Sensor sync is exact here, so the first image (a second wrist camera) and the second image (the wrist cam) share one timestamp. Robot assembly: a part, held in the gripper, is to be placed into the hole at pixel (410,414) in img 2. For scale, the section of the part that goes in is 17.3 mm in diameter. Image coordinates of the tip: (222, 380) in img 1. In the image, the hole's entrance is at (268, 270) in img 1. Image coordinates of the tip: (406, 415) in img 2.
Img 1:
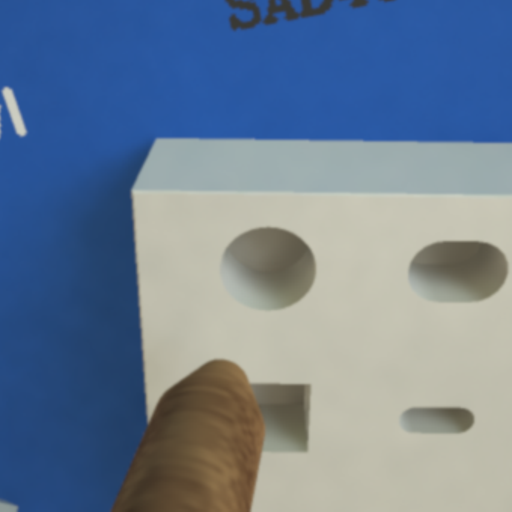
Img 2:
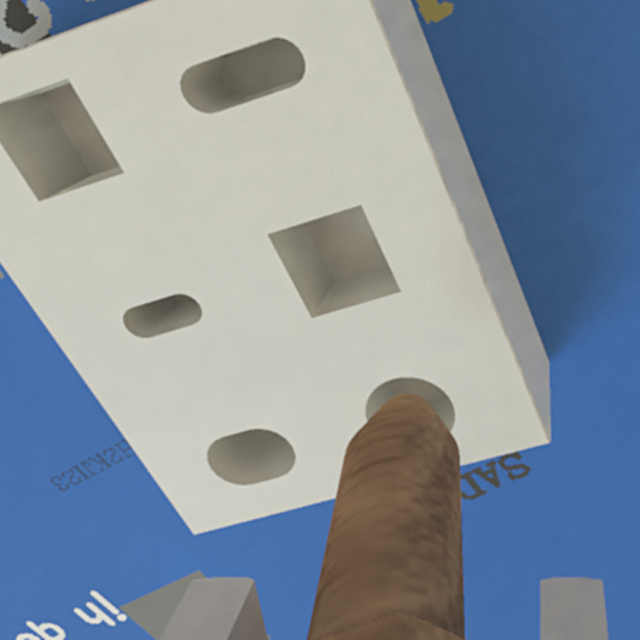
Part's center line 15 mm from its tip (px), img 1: (202, 448)
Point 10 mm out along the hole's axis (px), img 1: (268, 301)
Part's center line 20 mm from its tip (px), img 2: (398, 511)
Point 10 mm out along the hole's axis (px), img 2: (400, 451)
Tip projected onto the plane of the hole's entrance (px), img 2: (423, 357)
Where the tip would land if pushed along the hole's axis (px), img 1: (228, 322)
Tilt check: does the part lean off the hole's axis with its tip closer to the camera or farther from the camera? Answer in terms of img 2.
Farther
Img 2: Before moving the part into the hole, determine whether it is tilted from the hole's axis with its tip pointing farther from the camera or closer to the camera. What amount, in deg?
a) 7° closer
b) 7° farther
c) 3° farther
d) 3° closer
c
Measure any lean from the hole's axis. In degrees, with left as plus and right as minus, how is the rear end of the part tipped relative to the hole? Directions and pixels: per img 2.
-7°
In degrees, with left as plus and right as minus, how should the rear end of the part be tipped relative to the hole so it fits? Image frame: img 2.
+7°
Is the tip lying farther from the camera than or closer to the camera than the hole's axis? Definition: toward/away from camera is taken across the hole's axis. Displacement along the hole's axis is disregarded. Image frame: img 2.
Closer
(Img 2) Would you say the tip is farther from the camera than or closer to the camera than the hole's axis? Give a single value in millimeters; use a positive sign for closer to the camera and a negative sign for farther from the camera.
14
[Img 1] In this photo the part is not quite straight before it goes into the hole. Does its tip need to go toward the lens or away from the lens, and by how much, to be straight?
Toward the lens, 2°
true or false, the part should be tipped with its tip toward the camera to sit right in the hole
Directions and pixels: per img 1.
true
